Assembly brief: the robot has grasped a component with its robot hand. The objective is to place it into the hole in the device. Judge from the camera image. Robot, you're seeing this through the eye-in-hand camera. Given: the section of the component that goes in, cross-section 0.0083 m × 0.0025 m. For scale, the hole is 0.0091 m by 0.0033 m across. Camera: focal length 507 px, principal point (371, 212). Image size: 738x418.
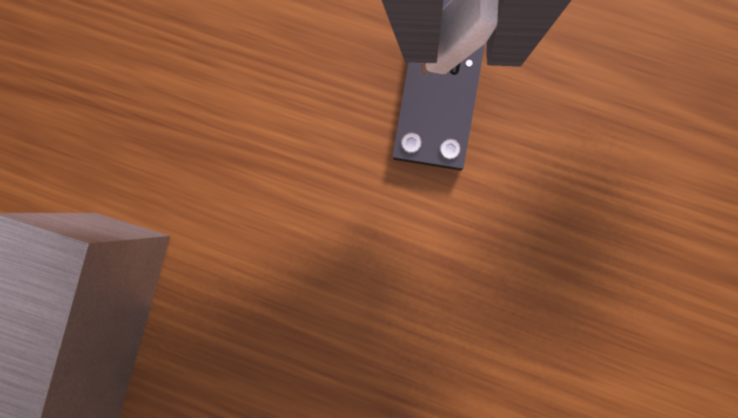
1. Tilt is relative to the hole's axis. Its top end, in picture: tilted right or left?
right
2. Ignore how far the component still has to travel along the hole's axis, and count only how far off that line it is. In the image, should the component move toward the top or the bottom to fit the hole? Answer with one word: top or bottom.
top
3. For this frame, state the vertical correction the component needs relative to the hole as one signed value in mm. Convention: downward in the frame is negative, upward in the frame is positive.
+11.5 mm
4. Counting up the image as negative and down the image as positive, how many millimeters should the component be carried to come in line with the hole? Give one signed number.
-11.5 mm
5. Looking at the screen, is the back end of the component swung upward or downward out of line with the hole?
upward
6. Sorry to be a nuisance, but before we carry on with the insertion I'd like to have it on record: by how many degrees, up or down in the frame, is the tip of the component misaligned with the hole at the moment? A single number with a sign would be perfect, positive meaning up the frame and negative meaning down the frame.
-4.1°
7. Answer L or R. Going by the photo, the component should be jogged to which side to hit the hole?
R
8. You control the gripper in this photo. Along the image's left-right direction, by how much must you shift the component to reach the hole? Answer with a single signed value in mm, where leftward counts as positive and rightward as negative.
-10.9 mm
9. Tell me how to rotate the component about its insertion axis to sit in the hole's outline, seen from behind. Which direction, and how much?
Clockwise, 6.0 degrees
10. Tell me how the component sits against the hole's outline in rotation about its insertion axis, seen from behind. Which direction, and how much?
Counterclockwise, 6.0 degrees
